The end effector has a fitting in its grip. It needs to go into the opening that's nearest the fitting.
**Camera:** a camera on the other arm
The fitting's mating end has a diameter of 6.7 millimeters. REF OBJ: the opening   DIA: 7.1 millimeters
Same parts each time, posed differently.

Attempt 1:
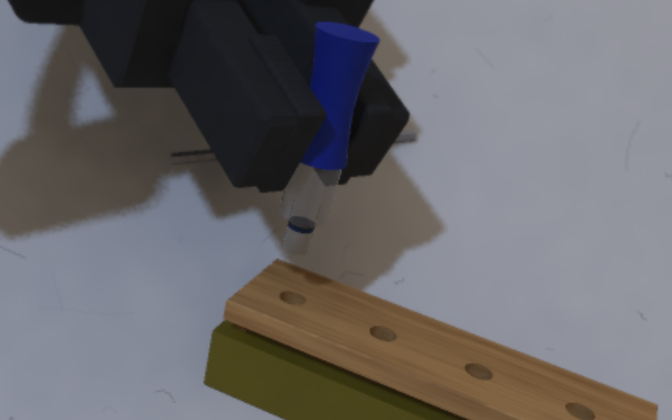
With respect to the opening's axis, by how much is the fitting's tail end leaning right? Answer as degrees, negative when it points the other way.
+1
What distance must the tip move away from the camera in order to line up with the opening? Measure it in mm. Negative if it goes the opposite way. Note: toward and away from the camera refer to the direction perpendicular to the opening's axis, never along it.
-4.1
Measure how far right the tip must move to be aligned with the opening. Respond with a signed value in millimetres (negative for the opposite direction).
+2.1
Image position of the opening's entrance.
[292, 298]

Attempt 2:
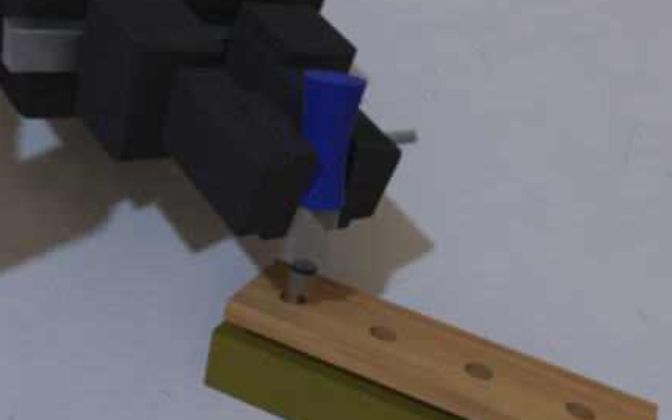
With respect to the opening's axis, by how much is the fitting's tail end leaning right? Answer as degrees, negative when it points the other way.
-4
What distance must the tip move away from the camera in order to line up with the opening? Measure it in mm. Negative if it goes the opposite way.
+1.4
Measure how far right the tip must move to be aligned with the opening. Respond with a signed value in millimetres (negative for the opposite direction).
-1.4
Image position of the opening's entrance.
[292, 298]

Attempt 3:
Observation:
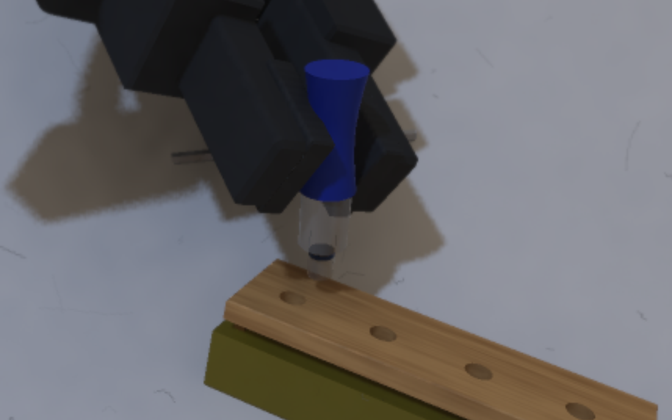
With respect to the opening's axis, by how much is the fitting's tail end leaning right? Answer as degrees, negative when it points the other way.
-9
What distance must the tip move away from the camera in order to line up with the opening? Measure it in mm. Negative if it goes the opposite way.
-6.5
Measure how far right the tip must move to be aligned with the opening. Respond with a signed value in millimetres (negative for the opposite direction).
-5.4
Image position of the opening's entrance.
[292, 298]

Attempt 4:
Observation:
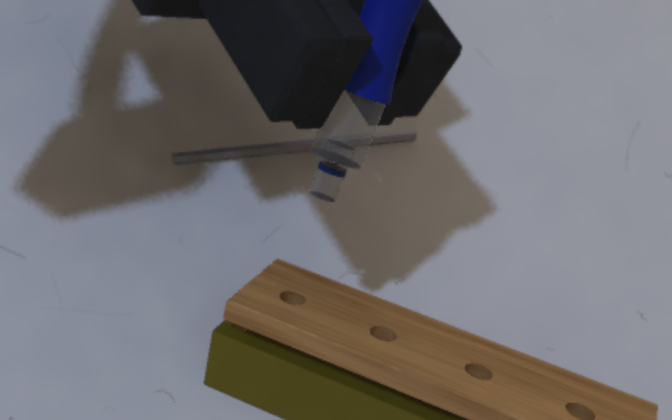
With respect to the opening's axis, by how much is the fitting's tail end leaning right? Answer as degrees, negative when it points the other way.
+6
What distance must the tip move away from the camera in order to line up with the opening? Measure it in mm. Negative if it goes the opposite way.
+1.2
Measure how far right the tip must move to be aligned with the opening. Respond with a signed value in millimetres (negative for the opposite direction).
-1.3
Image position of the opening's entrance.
[292, 298]

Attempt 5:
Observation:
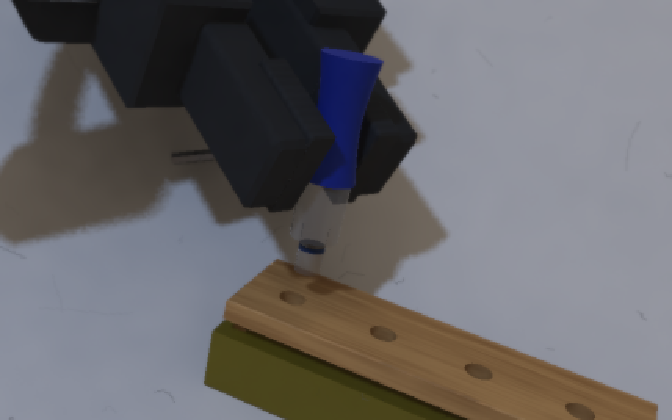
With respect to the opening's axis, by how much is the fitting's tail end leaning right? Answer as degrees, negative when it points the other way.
-2
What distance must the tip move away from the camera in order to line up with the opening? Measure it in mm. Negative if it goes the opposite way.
-2.6
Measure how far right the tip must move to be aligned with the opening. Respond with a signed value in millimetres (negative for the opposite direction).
-2.0
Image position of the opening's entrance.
[292, 298]

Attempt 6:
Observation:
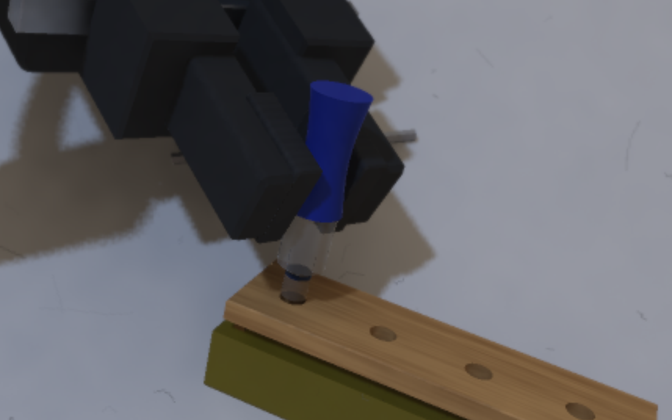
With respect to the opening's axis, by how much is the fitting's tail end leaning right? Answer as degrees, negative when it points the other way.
0
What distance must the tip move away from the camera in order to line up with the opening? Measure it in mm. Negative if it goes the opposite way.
0.0
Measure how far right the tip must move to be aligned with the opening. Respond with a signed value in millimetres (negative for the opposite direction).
0.0
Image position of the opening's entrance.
[292, 298]

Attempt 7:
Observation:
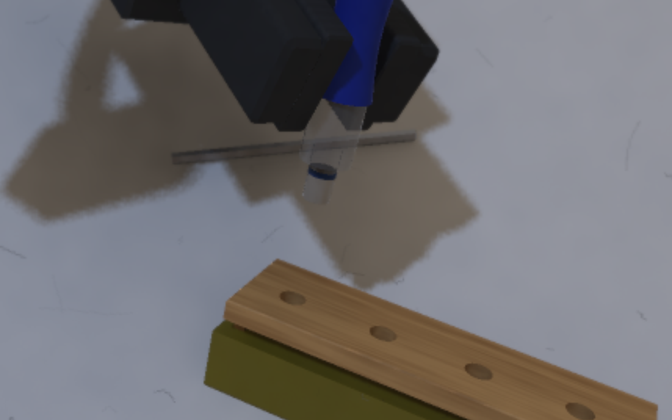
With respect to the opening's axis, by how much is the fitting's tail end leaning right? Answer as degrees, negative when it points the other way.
0
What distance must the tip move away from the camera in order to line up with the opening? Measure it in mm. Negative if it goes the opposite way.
+0.1
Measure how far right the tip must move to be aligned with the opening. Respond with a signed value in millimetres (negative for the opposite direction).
+0.1
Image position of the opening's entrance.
[292, 298]

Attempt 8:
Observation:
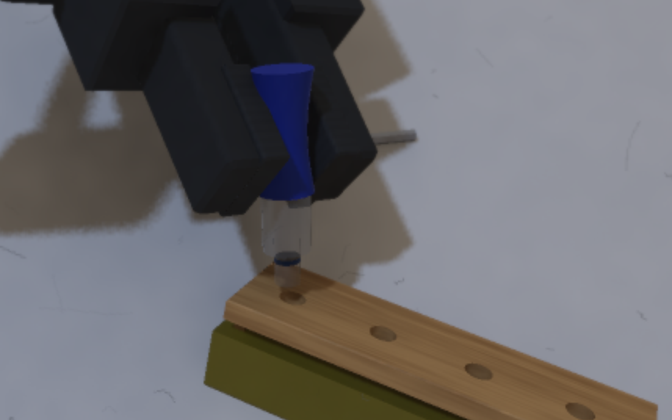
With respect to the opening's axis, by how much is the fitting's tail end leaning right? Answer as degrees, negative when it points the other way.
-14
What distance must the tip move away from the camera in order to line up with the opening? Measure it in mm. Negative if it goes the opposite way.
-2.0
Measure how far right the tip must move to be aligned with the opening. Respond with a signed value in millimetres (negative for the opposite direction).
+2.0
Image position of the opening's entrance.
[292, 298]
